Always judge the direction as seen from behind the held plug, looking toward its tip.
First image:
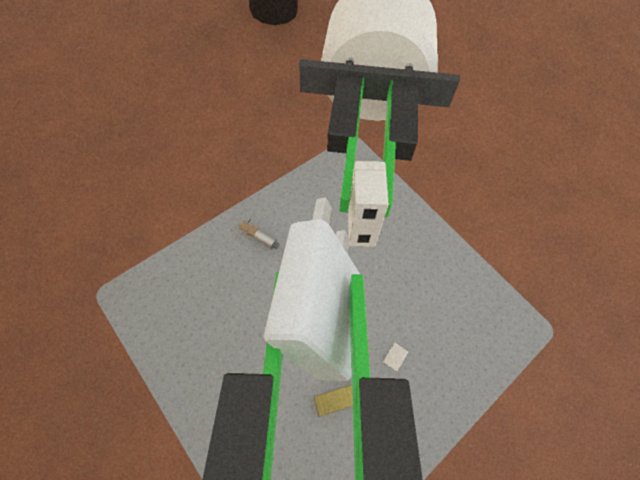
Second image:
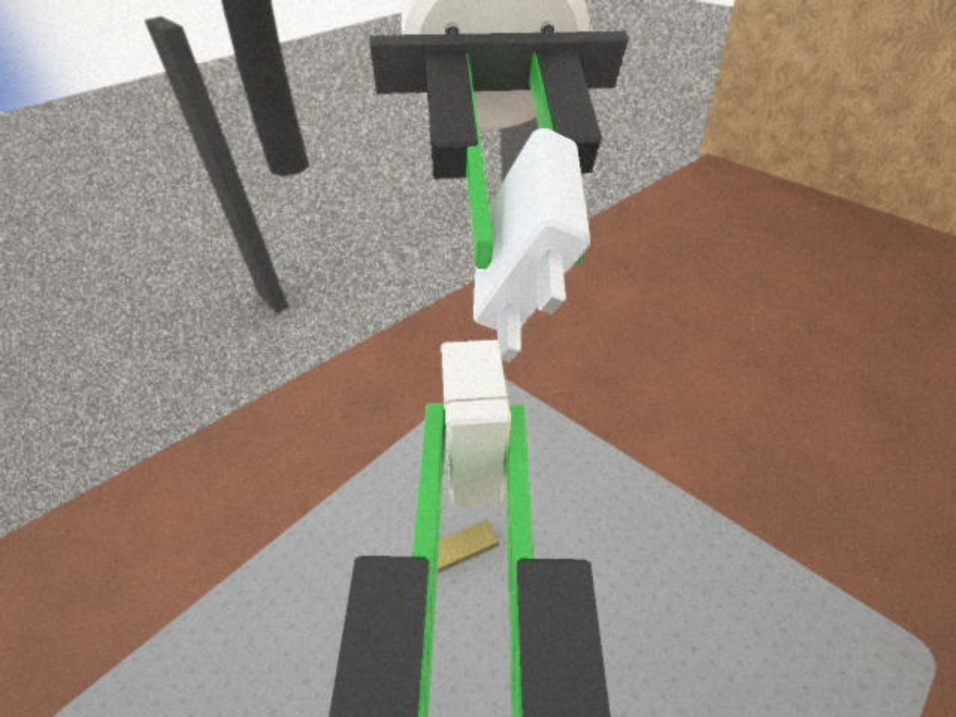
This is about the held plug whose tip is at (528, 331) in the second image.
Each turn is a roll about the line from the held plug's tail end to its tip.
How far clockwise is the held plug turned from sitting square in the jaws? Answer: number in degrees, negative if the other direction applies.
-24
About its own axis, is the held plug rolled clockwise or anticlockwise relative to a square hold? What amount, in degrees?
anticlockwise, 24°
